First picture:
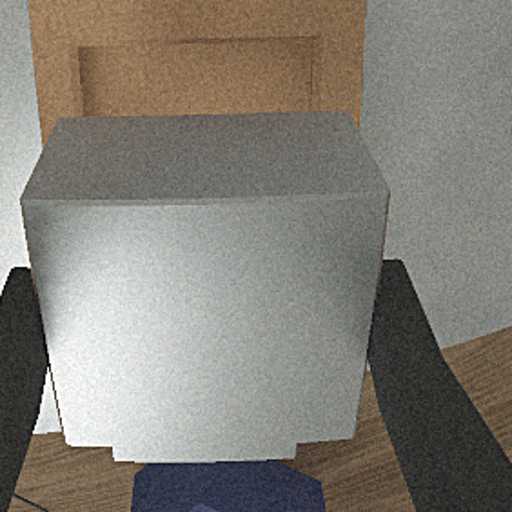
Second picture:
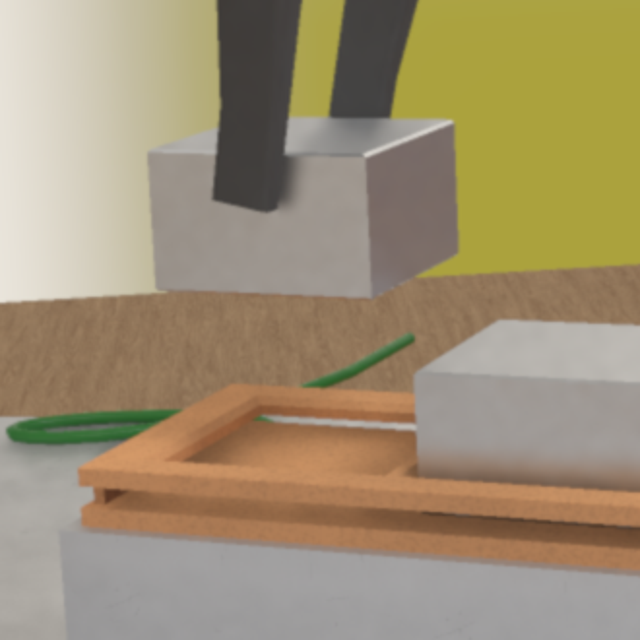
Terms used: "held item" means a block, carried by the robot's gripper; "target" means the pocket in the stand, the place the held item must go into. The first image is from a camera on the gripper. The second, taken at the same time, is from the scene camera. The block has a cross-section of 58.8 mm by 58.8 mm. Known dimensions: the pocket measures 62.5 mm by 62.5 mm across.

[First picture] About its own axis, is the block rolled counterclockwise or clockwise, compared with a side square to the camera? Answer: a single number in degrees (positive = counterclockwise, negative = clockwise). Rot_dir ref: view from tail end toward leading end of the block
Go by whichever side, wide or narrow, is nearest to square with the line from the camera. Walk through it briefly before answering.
Across its leading end, its midline runs from (76, 237) to (334, 231)
Square to the camera, that would run from (76, 238) to (334, 230)
So it's rolled about 0°
Answer: 0

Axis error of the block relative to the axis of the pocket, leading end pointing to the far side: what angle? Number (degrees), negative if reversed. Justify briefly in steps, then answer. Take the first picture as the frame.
If it were straight, the block would be seen about 32° from end-on
It's seen about 32° from end-on
Its tail end leans 32 - 32 = 0°
Answer: 0

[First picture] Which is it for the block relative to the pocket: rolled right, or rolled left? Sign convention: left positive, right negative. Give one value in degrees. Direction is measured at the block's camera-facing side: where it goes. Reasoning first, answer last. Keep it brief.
Across its leading end, its midline runs from (76, 237) to (334, 231)
Matched to the pocket, that would run from (76, 237) to (334, 231)
So it's rolled about 0°
Answer: 0
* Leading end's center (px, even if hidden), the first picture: (205, 236)
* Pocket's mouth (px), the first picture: (197, 155)
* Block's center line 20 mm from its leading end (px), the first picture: (206, 290)
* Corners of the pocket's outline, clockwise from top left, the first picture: (76, 48), (314, 43), (305, 246), (94, 250)
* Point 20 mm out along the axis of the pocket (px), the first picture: (197, 189)
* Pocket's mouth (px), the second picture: (317, 433)
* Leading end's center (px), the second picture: (310, 273)
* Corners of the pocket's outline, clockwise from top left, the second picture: (153, 457), (259, 397), (472, 409), (381, 473)
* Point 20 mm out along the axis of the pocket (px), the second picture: (312, 358)
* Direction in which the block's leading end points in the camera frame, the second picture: [0.04, 0.98, 0.21]
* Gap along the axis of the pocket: 42.1 mm
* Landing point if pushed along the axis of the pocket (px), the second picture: (319, 431)
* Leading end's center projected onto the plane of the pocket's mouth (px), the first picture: (203, 155)
